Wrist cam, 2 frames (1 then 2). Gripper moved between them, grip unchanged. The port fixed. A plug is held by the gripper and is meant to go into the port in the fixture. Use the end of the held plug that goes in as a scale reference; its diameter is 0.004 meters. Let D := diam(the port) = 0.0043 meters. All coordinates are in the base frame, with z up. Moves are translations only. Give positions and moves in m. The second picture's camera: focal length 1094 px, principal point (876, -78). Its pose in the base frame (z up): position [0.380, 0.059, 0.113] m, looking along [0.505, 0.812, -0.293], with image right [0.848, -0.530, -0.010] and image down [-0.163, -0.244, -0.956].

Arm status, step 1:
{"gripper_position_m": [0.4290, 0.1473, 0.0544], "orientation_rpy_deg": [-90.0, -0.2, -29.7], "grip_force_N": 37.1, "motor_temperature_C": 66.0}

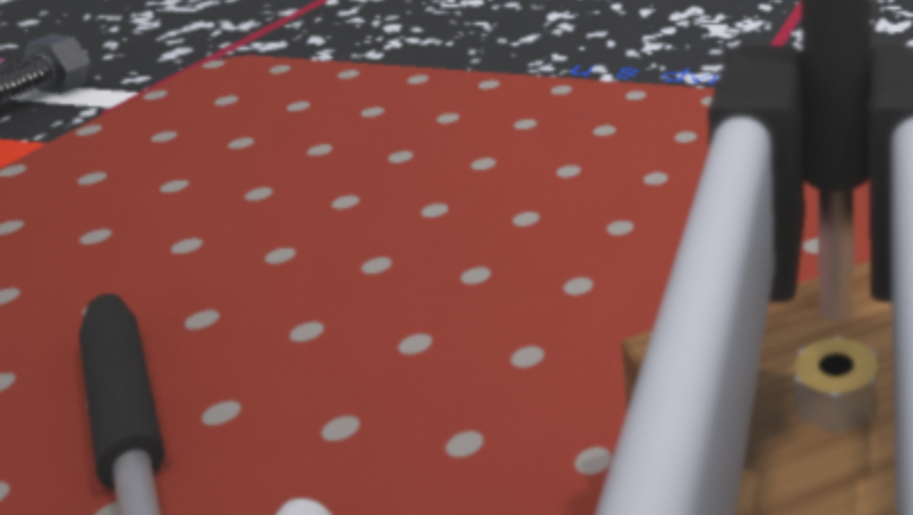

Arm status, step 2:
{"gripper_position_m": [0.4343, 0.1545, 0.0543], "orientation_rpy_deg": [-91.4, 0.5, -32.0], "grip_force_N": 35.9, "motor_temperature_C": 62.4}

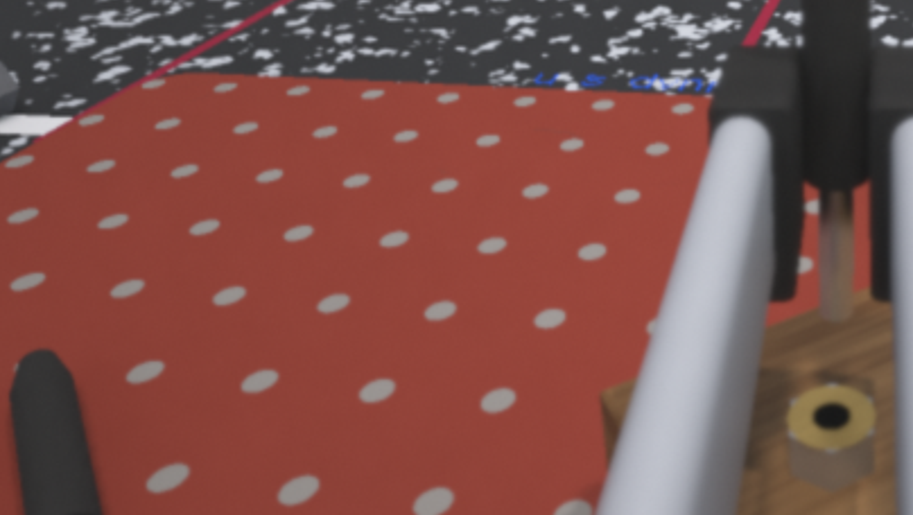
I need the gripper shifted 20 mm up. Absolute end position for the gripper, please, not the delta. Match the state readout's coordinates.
[0.4343, 0.1545, 0.0743]

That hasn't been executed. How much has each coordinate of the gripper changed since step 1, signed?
[0.0053, 0.0072, -0.0001]

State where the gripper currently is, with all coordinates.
[0.4343, 0.1545, 0.0543]
